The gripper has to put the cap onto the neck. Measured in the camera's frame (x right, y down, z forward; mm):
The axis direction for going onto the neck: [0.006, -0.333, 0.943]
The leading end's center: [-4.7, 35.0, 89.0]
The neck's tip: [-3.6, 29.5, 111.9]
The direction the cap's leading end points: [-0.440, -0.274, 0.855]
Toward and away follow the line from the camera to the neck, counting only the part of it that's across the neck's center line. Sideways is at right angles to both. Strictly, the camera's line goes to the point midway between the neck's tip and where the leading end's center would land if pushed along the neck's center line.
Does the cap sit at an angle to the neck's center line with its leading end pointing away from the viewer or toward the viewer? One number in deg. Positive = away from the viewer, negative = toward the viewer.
4
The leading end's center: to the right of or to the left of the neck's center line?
Left
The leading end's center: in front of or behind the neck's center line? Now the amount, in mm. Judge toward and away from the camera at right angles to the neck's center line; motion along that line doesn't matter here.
In front, 2.4 mm
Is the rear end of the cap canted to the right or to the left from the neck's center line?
Right
